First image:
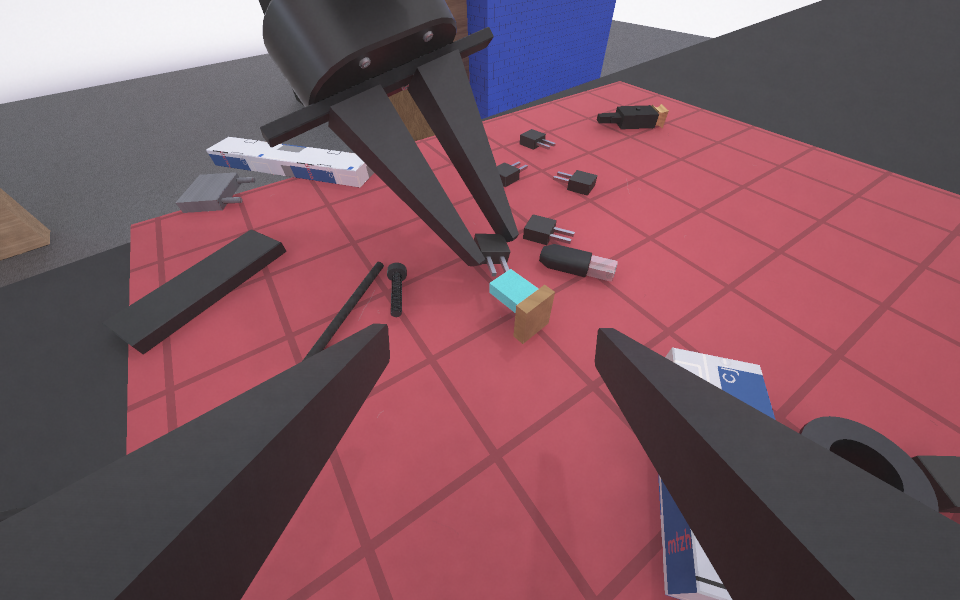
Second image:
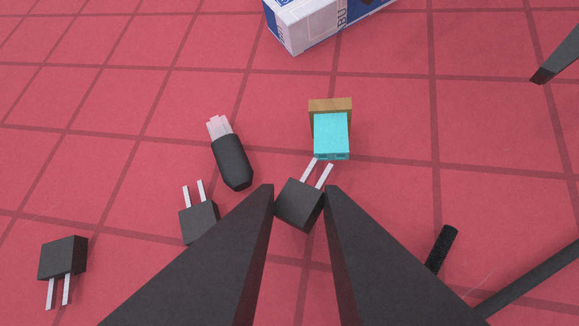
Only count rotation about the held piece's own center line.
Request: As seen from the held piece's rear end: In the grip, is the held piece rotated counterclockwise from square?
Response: yes

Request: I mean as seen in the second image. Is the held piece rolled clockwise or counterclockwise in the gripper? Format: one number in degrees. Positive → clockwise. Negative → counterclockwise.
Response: -20
